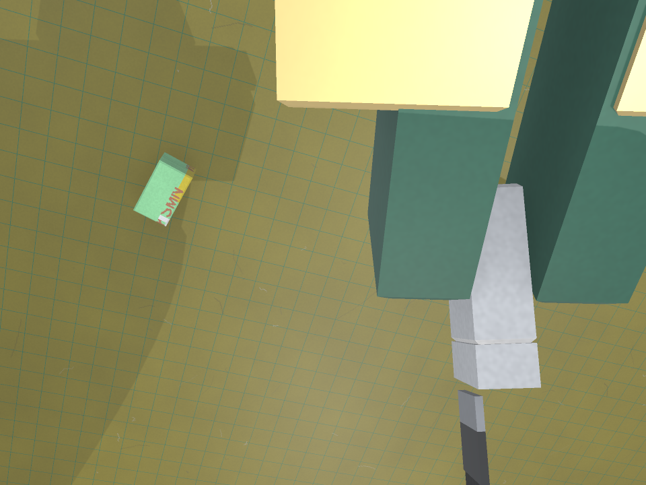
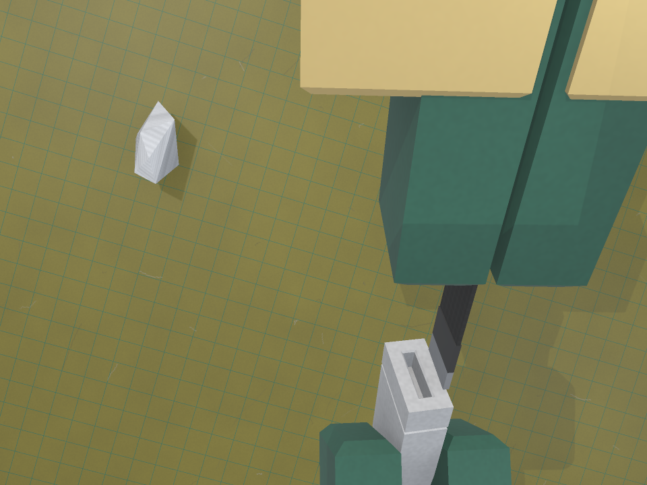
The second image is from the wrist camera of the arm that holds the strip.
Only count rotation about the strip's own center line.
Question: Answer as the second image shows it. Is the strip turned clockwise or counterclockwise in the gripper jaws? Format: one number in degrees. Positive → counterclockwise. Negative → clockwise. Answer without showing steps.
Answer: +6

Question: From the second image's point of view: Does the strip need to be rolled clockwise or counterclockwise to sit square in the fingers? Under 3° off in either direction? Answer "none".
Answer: Clockwise
